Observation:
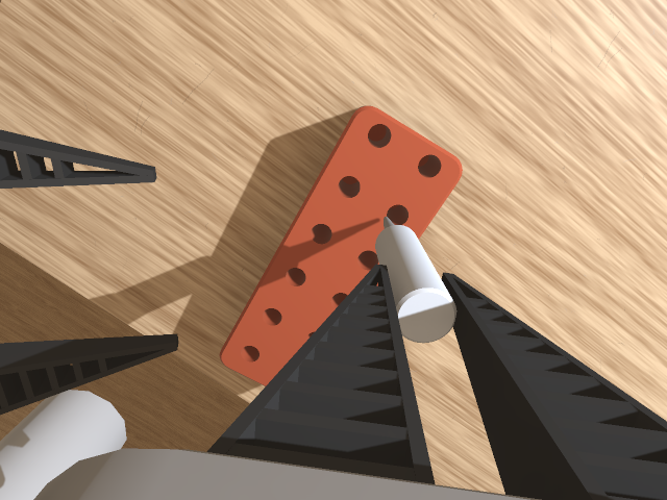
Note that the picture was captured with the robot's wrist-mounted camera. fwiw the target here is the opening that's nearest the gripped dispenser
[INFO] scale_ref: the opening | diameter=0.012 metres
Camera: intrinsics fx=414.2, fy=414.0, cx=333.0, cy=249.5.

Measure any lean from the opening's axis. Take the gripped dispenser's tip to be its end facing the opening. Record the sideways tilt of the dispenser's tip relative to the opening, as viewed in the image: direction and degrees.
Left, 3°

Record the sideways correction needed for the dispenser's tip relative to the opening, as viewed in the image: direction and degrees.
Right, 3°

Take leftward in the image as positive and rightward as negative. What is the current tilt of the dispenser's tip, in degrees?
3°

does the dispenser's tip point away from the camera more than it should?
no

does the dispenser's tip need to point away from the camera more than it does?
yes

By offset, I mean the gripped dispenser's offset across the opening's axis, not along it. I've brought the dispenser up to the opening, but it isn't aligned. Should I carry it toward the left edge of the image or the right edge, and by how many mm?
The right edge, 7 mm

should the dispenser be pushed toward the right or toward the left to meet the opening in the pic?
toward the right

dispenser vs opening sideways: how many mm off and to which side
7 mm, left
